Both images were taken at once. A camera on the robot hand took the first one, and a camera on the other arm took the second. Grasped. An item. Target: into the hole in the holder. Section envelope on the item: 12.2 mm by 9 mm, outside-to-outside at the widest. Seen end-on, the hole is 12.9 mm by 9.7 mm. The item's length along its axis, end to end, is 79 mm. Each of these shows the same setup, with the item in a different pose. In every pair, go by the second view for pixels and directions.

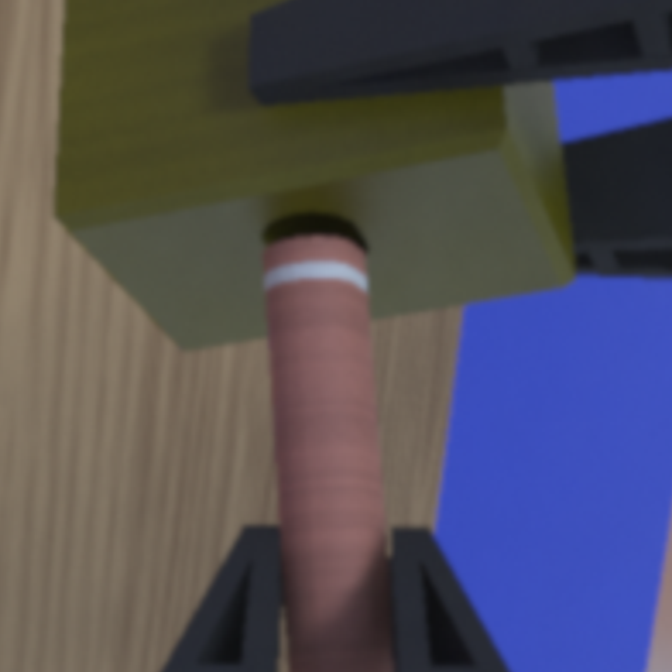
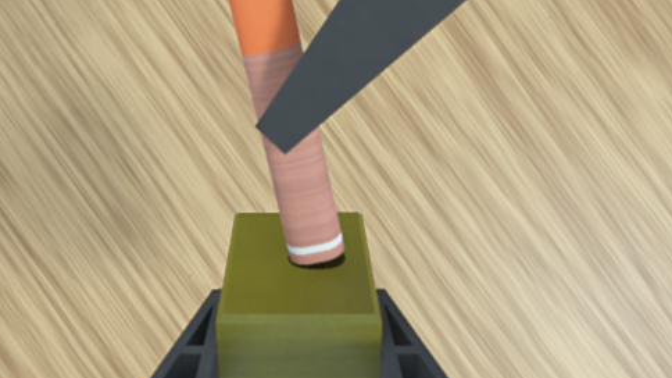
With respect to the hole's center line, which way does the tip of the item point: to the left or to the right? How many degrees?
12° right
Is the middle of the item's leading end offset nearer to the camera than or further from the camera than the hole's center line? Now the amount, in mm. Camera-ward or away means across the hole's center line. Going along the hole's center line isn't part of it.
0.2 mm further

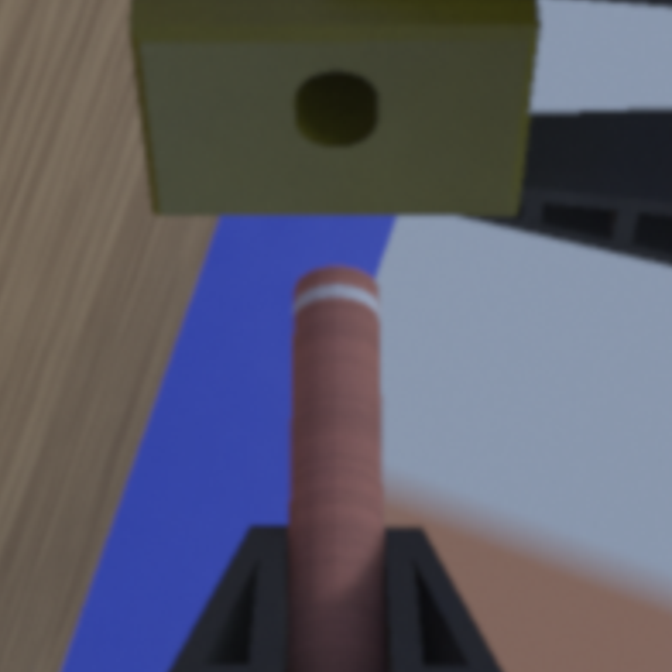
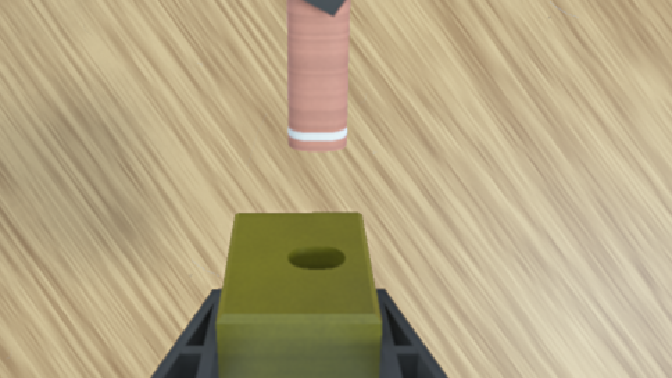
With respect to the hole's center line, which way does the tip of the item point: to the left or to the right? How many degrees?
0°
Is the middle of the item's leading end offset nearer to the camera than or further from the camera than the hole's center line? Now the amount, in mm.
0.0 mm

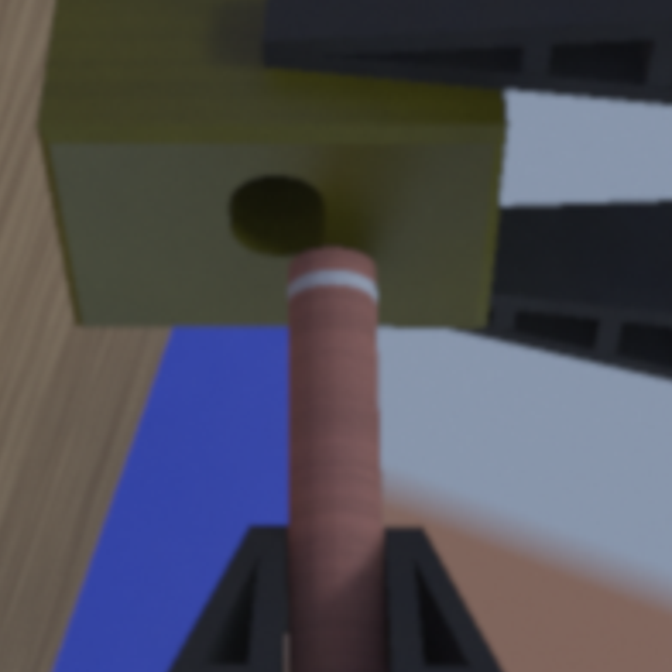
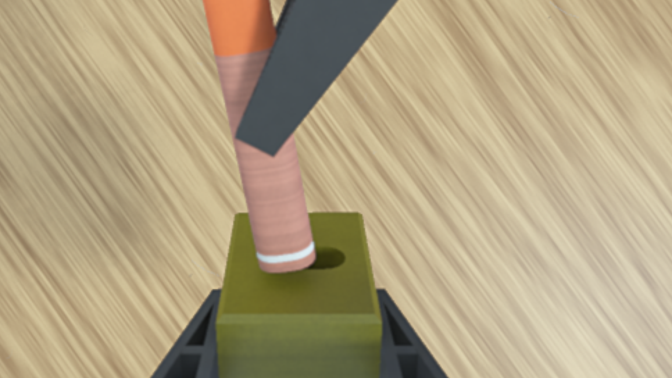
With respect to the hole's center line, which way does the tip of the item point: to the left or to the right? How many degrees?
9° right
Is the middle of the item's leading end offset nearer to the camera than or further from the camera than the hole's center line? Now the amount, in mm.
5.5 mm nearer

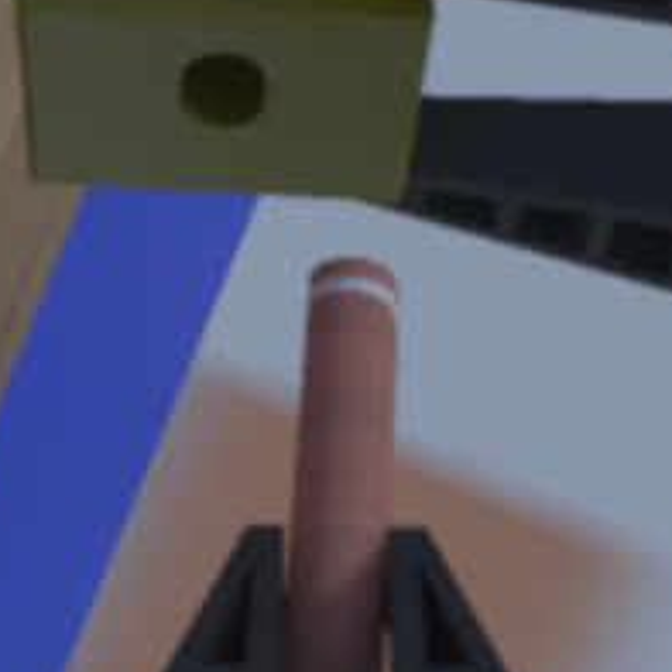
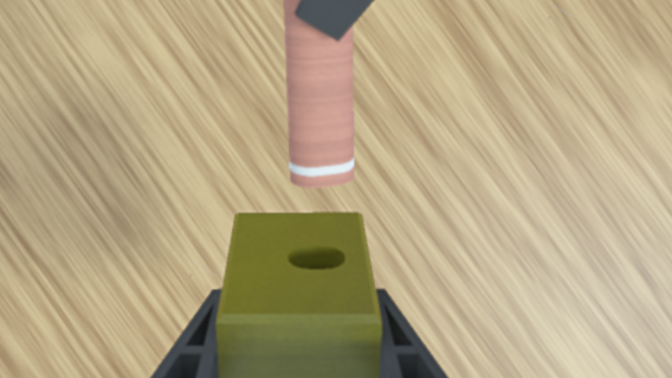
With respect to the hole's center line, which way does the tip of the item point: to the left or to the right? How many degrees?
2° right
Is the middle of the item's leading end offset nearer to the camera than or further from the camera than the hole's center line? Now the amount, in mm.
14.7 mm nearer
